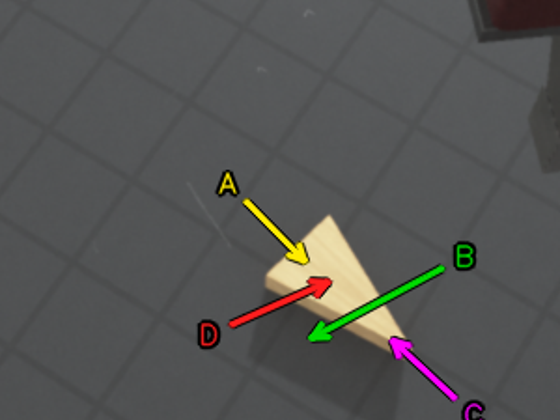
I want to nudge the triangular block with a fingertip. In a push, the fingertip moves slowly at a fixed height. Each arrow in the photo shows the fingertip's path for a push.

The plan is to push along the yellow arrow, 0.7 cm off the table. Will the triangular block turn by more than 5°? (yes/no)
no
